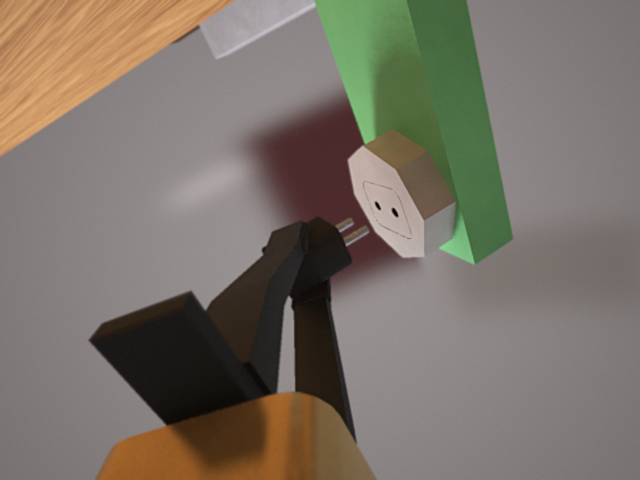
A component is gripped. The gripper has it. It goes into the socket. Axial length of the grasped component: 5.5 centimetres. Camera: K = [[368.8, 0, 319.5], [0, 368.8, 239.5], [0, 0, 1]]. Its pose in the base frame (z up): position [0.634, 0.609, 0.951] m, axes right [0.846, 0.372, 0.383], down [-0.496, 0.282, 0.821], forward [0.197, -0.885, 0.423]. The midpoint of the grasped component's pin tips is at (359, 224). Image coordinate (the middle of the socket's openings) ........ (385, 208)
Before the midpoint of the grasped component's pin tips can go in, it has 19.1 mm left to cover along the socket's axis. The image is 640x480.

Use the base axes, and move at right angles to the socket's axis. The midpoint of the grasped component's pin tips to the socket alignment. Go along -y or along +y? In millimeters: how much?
0.0 mm

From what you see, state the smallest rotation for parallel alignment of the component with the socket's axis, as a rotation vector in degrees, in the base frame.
[0, 0, 0]

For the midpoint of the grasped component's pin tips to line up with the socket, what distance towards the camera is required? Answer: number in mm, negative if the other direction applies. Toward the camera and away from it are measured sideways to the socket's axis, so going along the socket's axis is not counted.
0.0

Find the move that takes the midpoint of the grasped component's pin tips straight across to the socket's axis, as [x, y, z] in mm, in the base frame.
[0.0, 0.0, 0.0]

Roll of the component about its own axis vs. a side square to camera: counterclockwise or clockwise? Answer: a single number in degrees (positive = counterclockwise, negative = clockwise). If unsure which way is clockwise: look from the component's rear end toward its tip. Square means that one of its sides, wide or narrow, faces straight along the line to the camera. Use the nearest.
-26.6

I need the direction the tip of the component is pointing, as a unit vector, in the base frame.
[1.00, 0.00, 0.00]
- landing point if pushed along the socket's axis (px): (385, 208)
